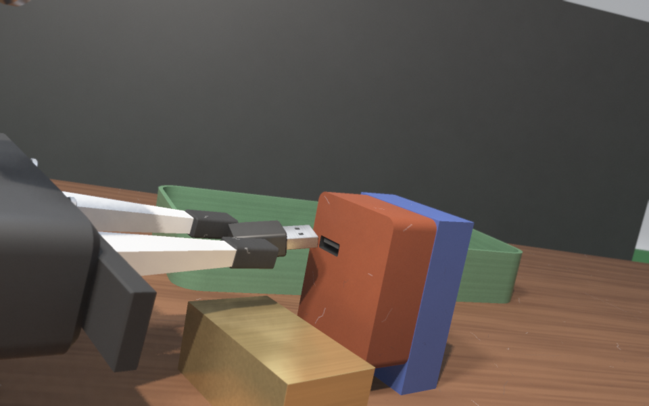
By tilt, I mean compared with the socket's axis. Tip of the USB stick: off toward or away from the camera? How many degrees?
Toward, 19°
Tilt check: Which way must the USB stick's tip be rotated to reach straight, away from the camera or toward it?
The tip must be rotated 19° away from the camera.
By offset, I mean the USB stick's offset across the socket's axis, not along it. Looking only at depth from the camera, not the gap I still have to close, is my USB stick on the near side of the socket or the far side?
It's on the far side.
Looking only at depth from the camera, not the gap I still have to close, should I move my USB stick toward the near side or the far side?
Toward the near side.
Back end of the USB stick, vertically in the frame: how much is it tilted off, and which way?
4°, down
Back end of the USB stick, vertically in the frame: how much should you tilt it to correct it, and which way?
4°, up
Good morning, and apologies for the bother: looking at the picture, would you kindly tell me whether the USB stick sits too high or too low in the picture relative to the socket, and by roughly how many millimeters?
Too high, by 4 mm
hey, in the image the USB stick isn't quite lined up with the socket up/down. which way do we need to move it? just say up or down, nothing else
down
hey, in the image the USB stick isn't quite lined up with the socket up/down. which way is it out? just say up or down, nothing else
up
